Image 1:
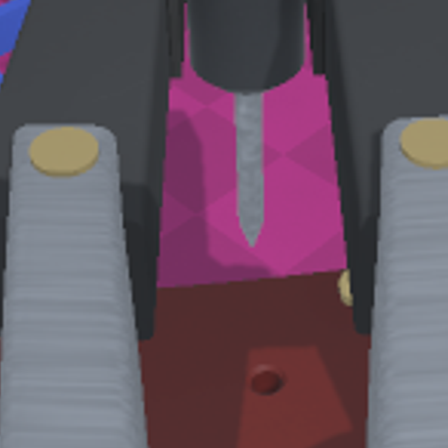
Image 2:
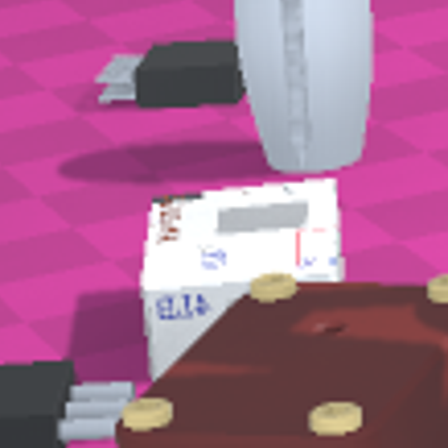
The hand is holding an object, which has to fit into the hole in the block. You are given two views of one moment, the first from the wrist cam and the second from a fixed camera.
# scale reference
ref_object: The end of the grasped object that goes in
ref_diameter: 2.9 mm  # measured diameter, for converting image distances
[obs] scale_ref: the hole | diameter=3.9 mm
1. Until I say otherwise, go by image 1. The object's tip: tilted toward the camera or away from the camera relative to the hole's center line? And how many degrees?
0°
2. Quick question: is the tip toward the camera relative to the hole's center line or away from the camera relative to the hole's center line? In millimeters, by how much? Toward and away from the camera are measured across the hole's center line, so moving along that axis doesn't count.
away, 2.0 mm
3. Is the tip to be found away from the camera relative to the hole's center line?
yes
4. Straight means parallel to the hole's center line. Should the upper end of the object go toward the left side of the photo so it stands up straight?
Yes
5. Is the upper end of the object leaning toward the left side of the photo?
No
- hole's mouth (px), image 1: [266, 379]
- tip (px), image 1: [251, 246]
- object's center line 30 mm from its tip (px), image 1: [246, 39]
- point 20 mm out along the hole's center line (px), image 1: [254, 277]
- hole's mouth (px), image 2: [329, 328]
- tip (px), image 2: [302, 167]
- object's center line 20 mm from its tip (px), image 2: [292, 24]
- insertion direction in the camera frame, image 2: [0.13, 0.88, 0.45]
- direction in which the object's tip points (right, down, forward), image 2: [0.11, 0.91, 0.40]
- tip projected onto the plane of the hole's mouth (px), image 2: [316, 327]
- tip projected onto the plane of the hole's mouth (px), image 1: [265, 368]
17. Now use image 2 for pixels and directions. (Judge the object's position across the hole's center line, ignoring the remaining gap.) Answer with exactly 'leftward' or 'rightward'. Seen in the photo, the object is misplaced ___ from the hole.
leftward
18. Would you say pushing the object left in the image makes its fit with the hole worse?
Yes
